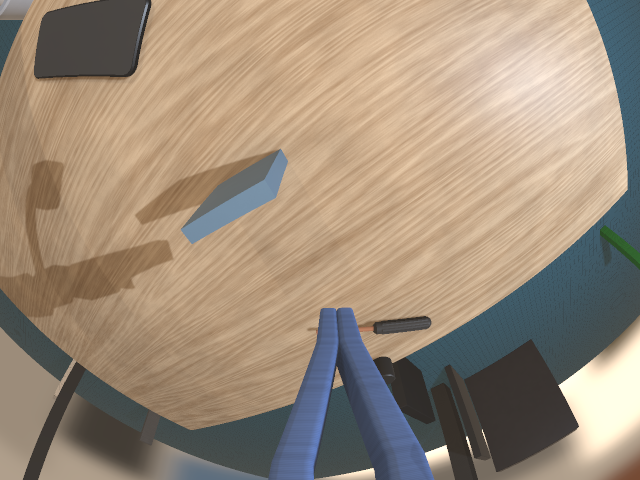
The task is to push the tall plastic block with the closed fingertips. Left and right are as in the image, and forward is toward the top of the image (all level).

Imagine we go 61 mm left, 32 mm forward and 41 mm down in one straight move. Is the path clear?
Yes.
